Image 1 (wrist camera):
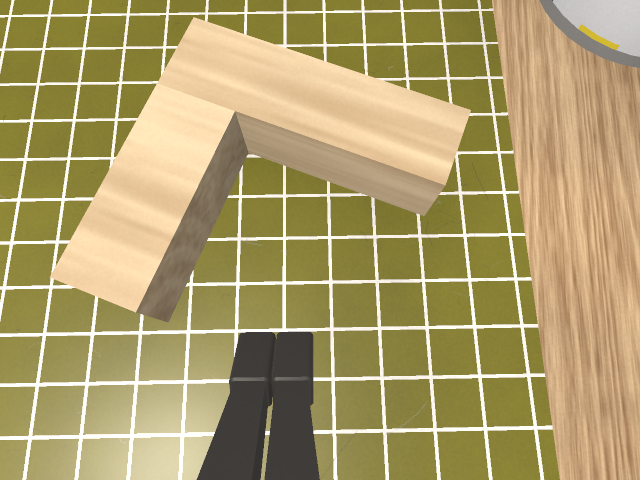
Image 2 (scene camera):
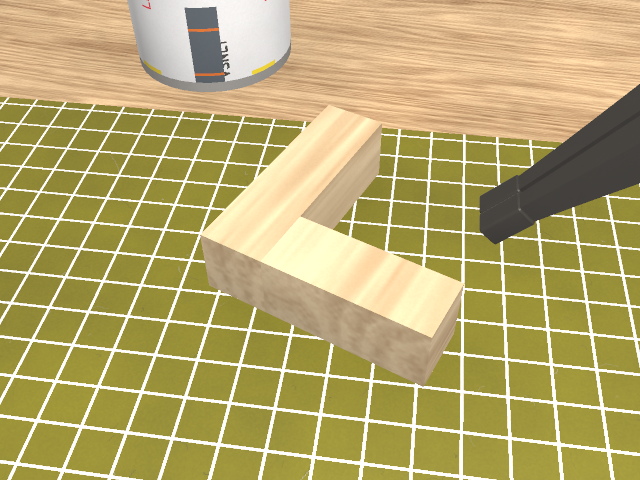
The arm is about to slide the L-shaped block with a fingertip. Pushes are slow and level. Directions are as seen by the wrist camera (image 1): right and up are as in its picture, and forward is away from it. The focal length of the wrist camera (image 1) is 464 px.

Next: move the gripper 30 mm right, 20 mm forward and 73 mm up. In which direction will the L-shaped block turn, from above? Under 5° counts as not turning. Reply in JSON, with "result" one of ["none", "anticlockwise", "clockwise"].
{"result": "anticlockwise"}
